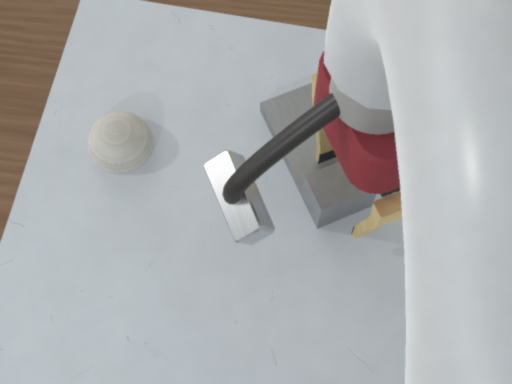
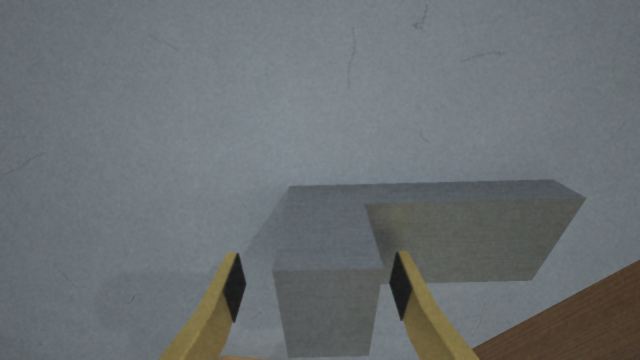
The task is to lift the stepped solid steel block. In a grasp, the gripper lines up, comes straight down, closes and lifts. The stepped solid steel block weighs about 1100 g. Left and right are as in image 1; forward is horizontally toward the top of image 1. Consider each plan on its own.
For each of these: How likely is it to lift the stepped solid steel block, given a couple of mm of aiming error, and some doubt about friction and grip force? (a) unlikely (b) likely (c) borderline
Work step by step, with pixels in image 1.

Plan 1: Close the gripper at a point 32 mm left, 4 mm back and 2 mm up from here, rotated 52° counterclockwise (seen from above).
Open fingertips: (268, 187) and (346, 208)
Their height above the table: 23 mm
Way in: a finger hits the stepped solid steel block at (349, 198).
Answer: a

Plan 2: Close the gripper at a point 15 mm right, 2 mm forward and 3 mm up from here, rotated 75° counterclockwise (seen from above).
Open fingertips: (325, 195) and (404, 186)
Their height above the table: 24 mm
Way in: a finger hits the stepped solid steel block at (329, 197).
Answer: a
